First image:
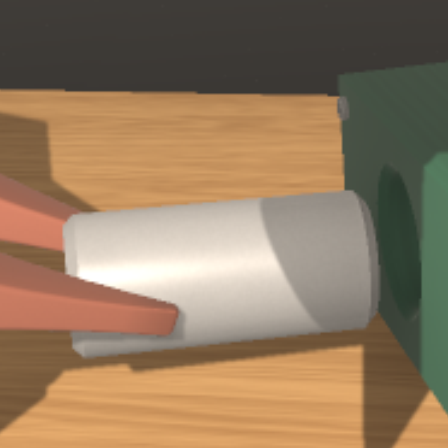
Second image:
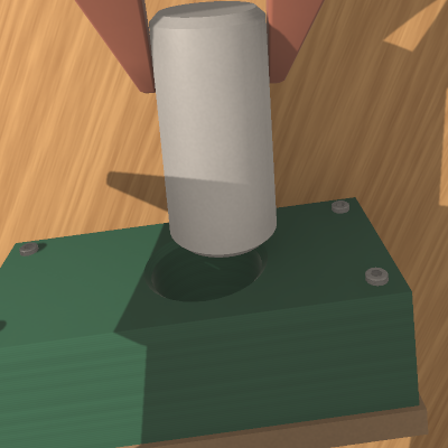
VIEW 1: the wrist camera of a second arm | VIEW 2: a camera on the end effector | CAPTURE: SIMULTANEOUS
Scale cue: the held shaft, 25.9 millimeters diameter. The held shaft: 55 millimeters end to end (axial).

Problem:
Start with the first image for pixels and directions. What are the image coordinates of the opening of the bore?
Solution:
[398, 242]
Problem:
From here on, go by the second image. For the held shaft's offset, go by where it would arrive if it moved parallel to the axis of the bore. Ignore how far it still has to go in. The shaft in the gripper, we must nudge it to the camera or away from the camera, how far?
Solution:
To the camera, 4.1 mm.
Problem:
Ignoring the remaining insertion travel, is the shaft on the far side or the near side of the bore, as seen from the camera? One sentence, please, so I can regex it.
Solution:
It is on the far side.
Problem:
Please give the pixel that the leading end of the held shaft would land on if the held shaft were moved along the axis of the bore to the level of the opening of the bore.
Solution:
[226, 249]
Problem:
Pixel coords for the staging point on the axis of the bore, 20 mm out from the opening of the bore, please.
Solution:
[194, 184]
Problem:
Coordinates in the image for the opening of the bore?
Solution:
[205, 262]
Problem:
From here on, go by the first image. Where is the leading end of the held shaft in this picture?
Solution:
[367, 258]
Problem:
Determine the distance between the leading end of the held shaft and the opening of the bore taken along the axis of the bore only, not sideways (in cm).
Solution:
0.49
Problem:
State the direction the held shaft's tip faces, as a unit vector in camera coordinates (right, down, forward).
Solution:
[0.97, -0.08, 0.24]
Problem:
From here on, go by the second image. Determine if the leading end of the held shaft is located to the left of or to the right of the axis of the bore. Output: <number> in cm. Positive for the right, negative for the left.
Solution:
0.54
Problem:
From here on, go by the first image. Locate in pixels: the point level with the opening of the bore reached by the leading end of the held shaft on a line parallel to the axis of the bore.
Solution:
[392, 254]
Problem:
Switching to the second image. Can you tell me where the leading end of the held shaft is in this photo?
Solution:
[223, 231]
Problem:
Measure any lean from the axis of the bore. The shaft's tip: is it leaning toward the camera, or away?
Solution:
away
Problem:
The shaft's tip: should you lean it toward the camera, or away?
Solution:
toward
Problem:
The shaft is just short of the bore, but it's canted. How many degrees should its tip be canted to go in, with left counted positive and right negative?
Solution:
-3°
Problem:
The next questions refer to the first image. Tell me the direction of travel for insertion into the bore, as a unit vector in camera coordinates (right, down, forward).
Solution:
[0.95, -0.13, 0.28]
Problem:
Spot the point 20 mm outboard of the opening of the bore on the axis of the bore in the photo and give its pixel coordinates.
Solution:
[292, 257]
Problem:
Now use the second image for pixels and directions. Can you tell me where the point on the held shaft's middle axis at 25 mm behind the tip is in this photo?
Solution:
[216, 135]
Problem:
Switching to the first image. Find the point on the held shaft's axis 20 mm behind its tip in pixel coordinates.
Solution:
[260, 268]
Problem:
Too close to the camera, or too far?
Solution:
Too far.
